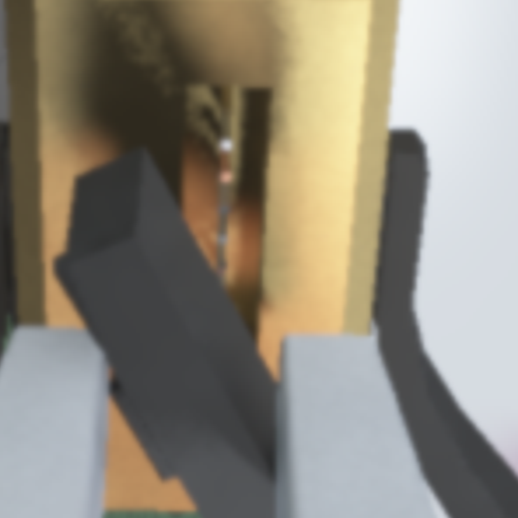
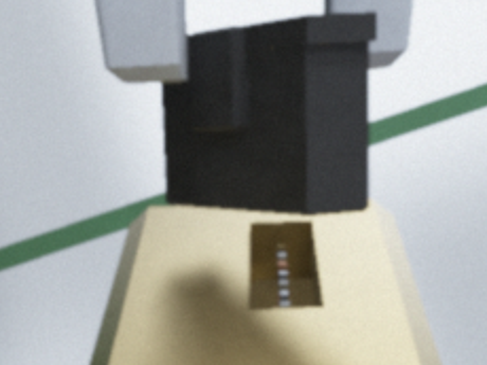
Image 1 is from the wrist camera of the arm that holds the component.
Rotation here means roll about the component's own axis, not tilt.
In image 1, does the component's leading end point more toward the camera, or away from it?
Away

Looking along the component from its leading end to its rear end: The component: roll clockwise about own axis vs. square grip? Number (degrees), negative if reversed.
27

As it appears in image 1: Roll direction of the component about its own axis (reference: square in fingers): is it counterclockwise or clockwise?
Counterclockwise

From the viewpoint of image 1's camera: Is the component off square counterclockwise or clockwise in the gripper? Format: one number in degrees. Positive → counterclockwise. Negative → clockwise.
27

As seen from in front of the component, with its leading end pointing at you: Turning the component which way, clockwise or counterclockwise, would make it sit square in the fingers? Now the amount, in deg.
Counterclockwise, 27°
